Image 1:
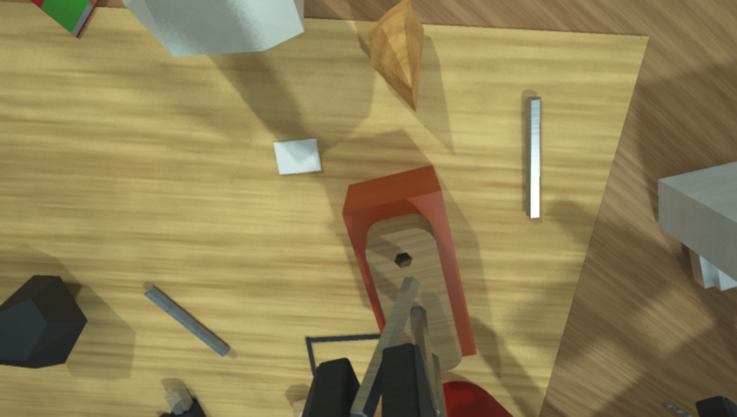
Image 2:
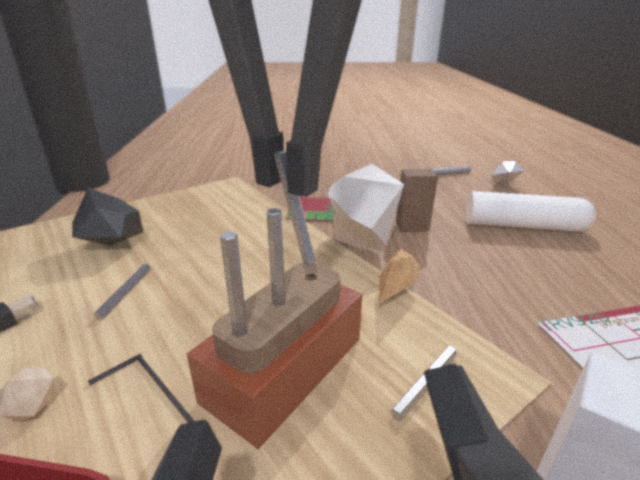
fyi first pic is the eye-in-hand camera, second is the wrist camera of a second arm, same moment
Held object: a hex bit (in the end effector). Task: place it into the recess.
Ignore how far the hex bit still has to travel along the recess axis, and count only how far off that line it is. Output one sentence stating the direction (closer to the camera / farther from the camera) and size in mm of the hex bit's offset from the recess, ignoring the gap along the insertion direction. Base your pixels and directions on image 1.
The hex bit is 3.3 mm farther from the camera.
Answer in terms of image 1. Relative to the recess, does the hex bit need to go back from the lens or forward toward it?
Forward toward the lens, 3.3 mm.
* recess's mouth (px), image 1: [403, 260]
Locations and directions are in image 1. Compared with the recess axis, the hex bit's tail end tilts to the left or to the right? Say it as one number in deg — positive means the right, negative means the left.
-17
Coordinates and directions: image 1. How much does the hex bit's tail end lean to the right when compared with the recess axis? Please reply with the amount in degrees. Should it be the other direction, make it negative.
-17
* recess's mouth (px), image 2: [311, 277]
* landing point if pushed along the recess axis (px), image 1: [409, 266]
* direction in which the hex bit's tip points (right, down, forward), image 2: [0.23, 0.92, 0.33]
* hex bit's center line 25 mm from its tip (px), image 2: [298, 220]
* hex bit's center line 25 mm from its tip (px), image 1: [394, 327]
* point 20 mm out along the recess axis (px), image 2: [311, 246]
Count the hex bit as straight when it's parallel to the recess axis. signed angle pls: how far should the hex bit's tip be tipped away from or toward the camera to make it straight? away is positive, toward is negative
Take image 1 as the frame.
+3°
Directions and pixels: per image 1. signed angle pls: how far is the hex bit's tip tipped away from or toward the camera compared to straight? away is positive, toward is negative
-3°
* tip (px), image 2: [309, 262]
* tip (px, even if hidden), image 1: [411, 282]
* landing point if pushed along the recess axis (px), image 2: [310, 281]
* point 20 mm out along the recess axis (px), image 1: [405, 288]
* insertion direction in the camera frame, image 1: [0.03, -0.39, 0.92]
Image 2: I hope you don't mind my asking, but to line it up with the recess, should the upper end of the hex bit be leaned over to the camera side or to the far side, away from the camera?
Camera side
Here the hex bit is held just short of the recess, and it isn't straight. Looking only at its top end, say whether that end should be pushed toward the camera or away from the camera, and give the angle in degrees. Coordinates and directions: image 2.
Toward the camera, 10°
